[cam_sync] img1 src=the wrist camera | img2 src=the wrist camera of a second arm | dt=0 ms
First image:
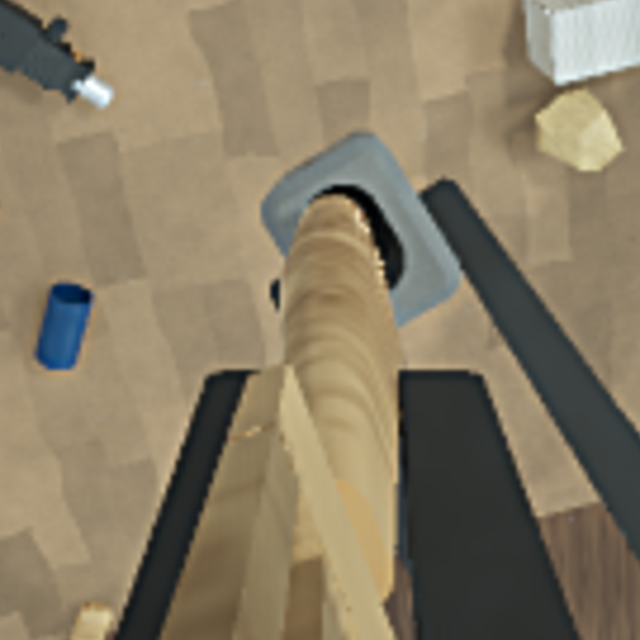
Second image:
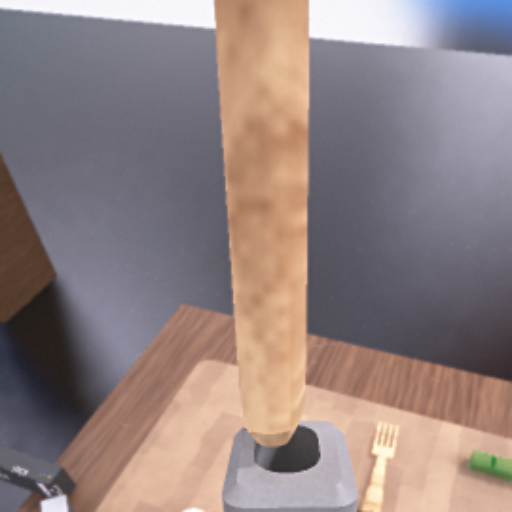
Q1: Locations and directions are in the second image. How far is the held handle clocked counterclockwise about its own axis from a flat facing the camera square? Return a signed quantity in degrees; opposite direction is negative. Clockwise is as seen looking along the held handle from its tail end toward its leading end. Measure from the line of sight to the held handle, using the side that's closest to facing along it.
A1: -13
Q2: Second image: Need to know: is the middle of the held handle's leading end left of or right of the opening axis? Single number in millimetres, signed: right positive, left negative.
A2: -2.0
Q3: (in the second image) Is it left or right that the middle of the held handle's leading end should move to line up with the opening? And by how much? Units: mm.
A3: right, 2.0 mm
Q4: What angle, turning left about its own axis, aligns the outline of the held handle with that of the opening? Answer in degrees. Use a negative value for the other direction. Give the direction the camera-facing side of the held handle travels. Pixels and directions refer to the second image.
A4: -11
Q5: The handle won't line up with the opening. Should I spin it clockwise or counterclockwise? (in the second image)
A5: Spin it 11° counterclockwise.
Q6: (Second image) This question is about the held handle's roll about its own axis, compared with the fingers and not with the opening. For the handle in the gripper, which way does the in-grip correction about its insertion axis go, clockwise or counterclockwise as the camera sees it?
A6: clockwise
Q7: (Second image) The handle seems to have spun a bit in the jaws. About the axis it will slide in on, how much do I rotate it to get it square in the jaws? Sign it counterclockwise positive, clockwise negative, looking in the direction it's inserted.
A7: -20°
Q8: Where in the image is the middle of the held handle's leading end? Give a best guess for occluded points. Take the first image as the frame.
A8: (341, 247)
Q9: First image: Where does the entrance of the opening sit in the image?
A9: (355, 241)
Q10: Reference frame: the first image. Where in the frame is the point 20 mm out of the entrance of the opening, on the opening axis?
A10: (356, 262)
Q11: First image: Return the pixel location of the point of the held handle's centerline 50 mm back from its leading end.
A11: (340, 314)
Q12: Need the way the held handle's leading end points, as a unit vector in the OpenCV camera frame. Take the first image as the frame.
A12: [0.04, -0.12, 0.99]
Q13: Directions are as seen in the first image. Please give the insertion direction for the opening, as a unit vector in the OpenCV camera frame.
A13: [0.04, -0.12, 0.99]
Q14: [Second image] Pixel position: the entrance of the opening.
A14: (286, 446)
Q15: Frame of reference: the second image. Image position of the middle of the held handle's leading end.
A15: (275, 433)
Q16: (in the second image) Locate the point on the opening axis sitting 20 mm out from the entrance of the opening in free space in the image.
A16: (285, 331)
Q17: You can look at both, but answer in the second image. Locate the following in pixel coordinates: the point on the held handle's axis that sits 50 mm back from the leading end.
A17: (265, 59)
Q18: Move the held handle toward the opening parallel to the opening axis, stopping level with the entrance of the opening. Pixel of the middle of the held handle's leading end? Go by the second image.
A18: (275, 444)
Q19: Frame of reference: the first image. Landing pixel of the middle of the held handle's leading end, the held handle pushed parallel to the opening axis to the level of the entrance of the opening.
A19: (341, 245)
